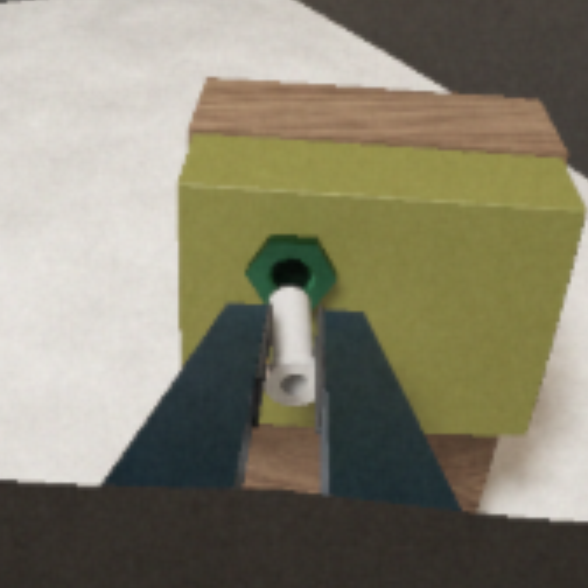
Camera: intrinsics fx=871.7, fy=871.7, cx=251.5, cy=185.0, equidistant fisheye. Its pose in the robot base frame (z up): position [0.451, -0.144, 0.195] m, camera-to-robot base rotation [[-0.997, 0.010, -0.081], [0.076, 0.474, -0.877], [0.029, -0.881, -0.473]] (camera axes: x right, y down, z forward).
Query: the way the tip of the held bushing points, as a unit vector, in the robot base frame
[-0.06, -1.00, 0.06]
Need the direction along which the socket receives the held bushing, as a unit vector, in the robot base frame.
[-0.16, -0.99, 0.00]
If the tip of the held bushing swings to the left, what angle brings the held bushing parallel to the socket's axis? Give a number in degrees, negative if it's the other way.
-6
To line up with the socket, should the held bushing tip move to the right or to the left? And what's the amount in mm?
0 mm
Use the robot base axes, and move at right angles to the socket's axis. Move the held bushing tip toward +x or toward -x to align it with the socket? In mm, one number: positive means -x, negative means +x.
0
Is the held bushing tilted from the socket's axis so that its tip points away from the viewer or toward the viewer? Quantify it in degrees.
Toward, 3 degrees
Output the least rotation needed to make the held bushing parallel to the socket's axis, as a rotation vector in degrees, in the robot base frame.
[3, -1, -5]
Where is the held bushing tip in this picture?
[289, 303]
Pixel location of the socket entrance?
[291, 277]
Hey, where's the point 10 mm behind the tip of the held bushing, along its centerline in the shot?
[292, 342]
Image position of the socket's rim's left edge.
[271, 276]
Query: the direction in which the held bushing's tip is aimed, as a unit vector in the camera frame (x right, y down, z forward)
[-0.01, -0.52, 0.85]
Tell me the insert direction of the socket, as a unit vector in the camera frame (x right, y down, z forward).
[0.08, -0.47, 0.88]
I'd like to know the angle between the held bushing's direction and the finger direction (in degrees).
23 degrees
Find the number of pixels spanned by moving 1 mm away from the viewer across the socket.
4.5
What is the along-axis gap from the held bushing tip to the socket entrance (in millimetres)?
12 mm
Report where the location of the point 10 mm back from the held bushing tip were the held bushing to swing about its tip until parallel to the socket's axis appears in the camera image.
[286, 339]
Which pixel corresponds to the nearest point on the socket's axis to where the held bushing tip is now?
[288, 315]
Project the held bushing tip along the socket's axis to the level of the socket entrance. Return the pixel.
[292, 266]
